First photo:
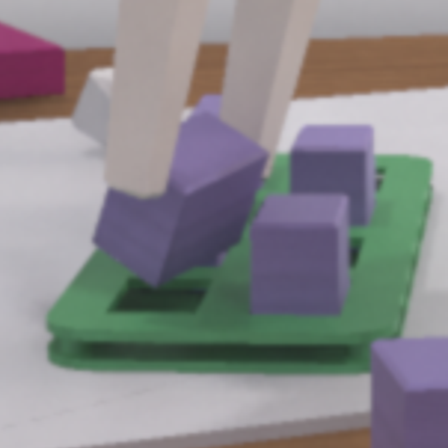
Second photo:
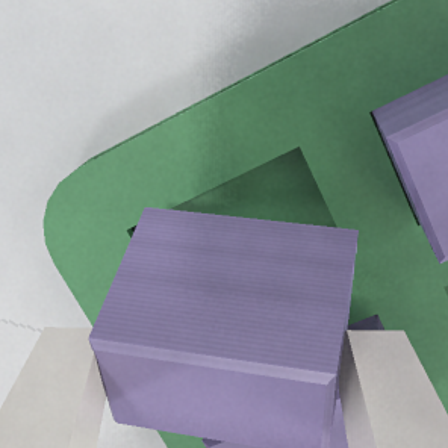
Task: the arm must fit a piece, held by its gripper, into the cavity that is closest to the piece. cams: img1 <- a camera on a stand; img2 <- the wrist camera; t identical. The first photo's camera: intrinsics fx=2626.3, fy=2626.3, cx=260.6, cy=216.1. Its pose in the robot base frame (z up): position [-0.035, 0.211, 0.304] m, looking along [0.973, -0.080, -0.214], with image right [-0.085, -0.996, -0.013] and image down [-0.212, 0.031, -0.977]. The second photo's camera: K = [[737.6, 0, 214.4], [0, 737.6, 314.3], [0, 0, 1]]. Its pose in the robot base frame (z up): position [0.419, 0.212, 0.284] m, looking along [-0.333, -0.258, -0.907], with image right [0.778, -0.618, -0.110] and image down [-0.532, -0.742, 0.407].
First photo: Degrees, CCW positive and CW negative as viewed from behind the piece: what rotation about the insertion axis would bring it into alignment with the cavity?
28°
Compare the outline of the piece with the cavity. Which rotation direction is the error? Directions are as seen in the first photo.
Clockwise
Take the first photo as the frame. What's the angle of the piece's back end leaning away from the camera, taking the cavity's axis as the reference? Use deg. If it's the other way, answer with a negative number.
-22
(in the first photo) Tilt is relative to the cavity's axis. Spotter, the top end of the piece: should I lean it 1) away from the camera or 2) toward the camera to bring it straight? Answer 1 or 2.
1
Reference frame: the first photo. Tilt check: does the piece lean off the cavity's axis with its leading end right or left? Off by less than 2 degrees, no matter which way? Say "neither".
Left
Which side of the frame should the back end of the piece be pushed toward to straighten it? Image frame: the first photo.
Left
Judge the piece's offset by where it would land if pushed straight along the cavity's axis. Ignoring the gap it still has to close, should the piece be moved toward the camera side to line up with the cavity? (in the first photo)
Yes
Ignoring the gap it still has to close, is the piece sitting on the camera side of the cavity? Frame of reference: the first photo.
No
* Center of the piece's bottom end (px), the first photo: [165, 246]
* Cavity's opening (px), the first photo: [160, 295]
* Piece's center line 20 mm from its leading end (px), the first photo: [196, 149]
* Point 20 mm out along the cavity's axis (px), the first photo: [158, 179]
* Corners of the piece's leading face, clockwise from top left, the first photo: [96, 246], [175, 207], [232, 246], [154, 287]
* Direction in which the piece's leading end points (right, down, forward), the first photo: [-0.27, 0.80, 0.53]
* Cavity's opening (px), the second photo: [237, 242]
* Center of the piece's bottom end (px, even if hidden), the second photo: [251, 260]
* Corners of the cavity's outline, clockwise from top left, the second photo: [126, 230], [299, 146], [350, 255], [181, 327]
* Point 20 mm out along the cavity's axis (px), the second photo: [220, 305]
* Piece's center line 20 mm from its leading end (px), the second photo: [212, 402]
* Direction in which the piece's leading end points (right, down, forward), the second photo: [0.23, -0.75, 0.62]
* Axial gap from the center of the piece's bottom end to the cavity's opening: 7.9 mm
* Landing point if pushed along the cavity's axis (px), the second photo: [255, 238]
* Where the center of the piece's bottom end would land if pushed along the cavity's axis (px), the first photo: [166, 291]
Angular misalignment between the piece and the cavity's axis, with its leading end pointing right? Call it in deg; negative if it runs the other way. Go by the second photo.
2
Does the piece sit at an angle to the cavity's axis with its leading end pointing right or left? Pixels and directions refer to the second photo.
Right
